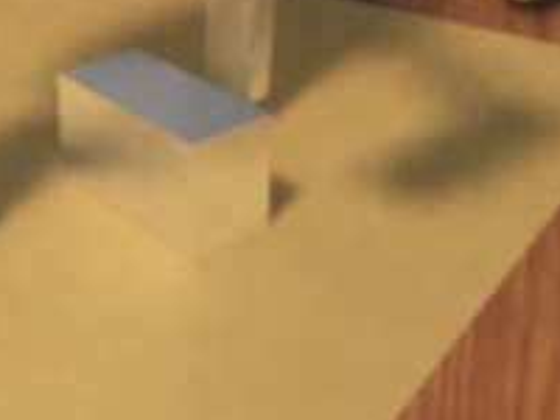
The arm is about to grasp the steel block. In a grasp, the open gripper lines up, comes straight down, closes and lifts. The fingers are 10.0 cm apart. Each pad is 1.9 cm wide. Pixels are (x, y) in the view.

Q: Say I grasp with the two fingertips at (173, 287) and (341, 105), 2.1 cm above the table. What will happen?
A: It slips out as the fingers close.
